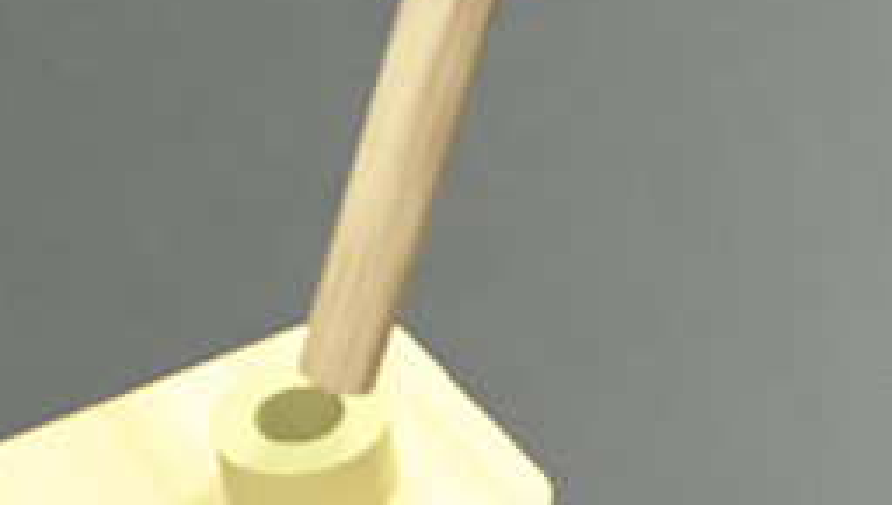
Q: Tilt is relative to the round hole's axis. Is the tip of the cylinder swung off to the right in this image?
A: No.
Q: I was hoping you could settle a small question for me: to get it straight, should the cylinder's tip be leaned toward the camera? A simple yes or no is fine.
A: No
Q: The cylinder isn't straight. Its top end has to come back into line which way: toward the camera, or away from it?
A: toward
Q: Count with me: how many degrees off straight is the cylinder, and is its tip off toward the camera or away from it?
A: 10 degrees, toward the camera.
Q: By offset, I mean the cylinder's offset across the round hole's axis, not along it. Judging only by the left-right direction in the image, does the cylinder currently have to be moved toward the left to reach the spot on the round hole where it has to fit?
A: Yes
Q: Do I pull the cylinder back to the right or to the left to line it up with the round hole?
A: left
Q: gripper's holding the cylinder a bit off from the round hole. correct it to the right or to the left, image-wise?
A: to the left
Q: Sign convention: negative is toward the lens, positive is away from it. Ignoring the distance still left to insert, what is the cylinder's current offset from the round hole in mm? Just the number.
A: -1.4
